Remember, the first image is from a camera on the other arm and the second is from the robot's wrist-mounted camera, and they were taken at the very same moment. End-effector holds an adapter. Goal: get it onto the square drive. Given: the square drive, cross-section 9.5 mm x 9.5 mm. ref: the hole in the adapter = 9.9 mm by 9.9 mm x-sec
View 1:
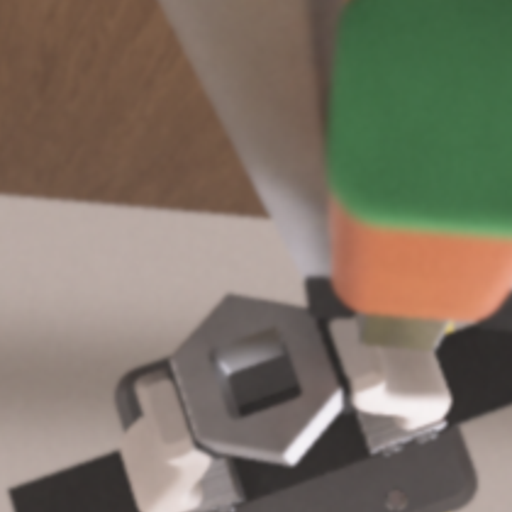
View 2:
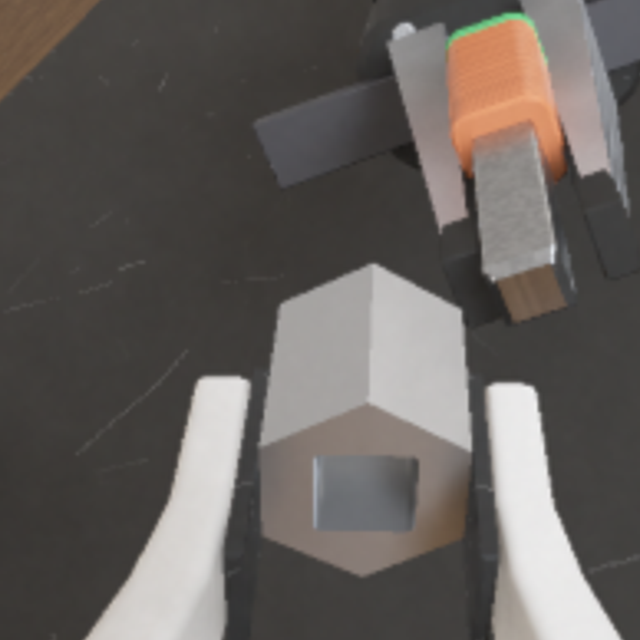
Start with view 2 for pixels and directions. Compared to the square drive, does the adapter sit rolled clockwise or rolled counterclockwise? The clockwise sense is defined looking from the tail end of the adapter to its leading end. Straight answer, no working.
Clockwise

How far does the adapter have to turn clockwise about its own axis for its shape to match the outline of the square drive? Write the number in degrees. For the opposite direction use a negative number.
-24

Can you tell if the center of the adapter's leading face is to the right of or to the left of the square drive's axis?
Left

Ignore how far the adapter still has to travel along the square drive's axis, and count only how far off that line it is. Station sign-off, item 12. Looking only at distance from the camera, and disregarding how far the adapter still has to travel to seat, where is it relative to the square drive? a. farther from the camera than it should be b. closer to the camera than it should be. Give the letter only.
b

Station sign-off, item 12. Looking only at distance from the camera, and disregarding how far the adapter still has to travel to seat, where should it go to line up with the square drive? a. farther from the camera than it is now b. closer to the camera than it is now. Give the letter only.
a
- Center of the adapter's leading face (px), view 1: [255, 373]
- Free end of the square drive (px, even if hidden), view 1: [399, 311]
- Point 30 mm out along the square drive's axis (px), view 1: [387, 349]
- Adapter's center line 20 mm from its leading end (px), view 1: [266, 391]
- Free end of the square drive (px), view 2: [531, 293]
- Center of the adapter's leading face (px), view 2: [370, 347]
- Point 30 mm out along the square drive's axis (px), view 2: [556, 462]
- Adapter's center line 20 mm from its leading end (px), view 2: [366, 470]
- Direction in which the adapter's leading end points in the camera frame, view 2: [-0.08, -0.56, 0.82]
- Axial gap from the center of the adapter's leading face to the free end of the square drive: 11.4 mm
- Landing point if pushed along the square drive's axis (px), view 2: [373, 289]
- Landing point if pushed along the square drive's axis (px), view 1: [248, 360]

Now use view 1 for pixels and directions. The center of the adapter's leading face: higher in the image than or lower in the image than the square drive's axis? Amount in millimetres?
Lower, 6.1 mm

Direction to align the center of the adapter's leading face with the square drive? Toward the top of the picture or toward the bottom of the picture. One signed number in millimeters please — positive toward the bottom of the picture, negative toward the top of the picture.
-6.1
